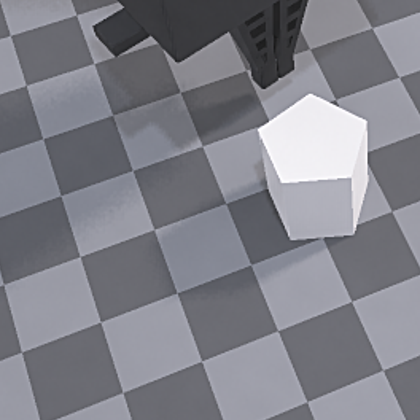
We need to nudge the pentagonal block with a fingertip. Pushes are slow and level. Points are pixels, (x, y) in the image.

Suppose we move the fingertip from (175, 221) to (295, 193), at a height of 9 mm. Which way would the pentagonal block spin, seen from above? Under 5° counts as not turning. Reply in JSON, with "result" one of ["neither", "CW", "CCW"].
{"result": "neither"}
